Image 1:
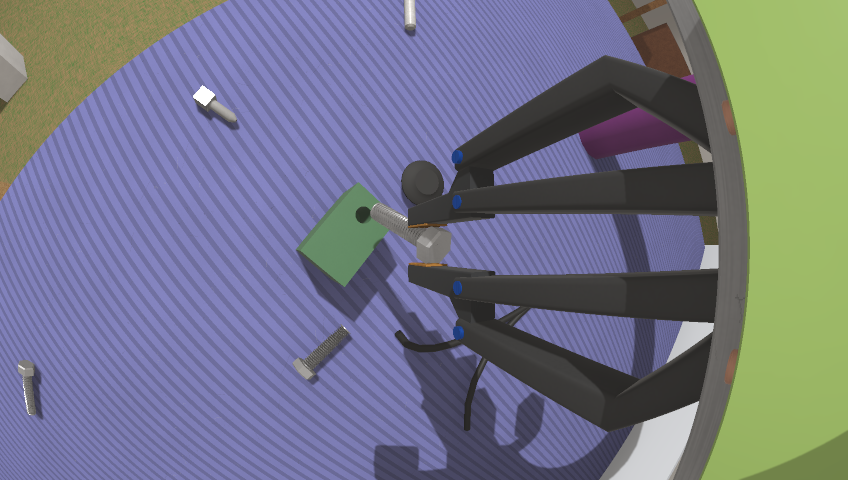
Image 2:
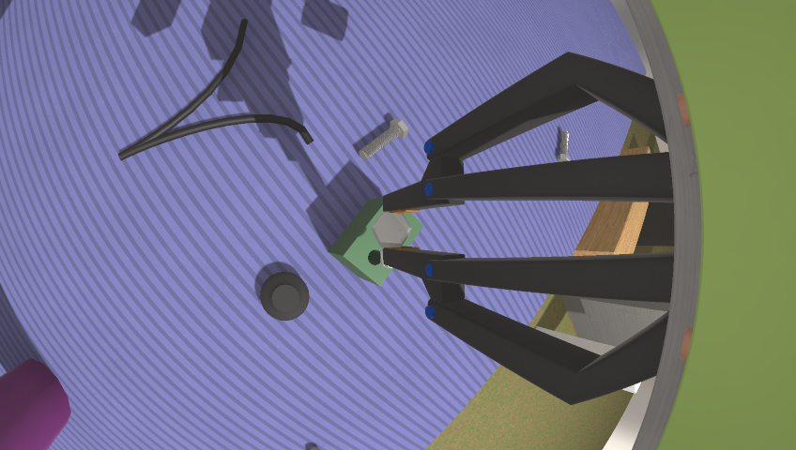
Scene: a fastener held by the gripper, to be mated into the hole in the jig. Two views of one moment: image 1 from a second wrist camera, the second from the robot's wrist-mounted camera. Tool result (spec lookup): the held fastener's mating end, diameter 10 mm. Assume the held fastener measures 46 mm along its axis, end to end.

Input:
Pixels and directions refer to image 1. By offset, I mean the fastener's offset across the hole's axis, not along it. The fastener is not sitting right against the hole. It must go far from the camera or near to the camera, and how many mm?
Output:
Near to the camera, by 1.0 mm.
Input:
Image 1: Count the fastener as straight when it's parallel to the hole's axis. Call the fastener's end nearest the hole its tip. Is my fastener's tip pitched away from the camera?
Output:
No.
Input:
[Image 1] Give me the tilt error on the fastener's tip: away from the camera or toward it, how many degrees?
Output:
Toward the camera, 13°
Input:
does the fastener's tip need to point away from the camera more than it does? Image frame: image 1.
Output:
yes
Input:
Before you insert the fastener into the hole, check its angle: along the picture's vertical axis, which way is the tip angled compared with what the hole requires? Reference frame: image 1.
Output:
Up
